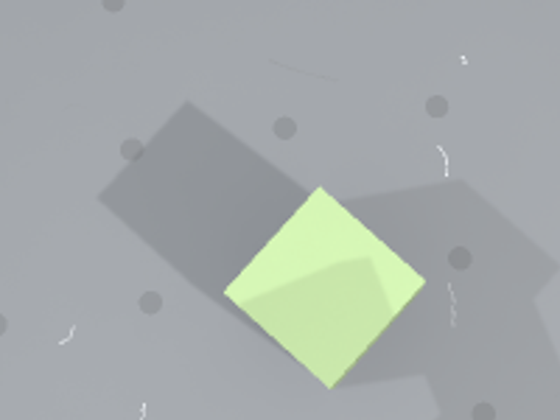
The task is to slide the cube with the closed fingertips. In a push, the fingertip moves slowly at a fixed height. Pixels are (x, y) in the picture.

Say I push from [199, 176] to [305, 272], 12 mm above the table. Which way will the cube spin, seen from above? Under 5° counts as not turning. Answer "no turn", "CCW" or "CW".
no turn
